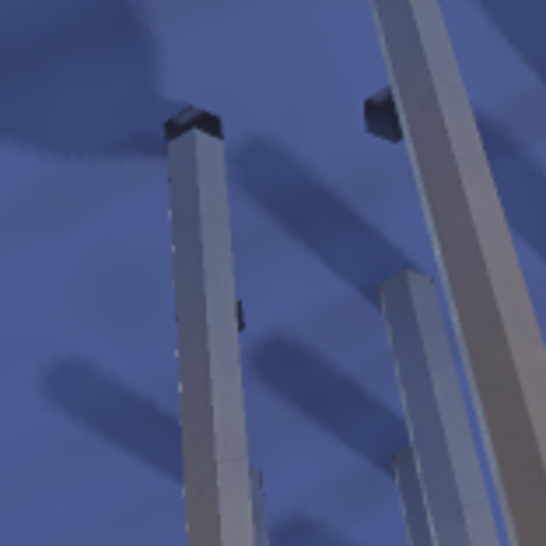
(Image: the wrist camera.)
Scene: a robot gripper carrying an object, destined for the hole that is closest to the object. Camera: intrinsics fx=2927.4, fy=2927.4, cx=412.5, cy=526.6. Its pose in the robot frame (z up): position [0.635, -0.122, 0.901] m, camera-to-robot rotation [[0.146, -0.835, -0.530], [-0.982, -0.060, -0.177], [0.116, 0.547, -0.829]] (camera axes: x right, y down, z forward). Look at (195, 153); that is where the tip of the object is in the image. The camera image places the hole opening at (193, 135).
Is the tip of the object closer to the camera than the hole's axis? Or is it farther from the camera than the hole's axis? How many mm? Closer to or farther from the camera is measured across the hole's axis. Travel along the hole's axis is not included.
0.0 mm
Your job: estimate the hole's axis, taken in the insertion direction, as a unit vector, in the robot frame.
[0.00, 0.00, -1.00]
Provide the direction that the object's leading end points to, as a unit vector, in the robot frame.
[0.12, -0.01, -0.99]
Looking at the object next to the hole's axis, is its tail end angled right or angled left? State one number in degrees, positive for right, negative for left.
-2
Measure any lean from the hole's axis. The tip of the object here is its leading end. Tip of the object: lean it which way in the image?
Left
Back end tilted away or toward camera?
away
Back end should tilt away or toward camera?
toward
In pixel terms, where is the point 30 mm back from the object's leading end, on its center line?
(214, 443)
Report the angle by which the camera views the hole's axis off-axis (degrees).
26°
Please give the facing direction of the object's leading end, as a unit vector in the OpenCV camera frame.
[-0.09, -0.64, 0.76]
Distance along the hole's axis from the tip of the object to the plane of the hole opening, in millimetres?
2.6 mm
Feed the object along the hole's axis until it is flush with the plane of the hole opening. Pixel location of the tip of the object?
(193, 136)
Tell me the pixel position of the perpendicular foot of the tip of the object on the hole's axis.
(196, 153)
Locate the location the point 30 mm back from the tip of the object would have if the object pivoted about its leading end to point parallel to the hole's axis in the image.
(224, 391)
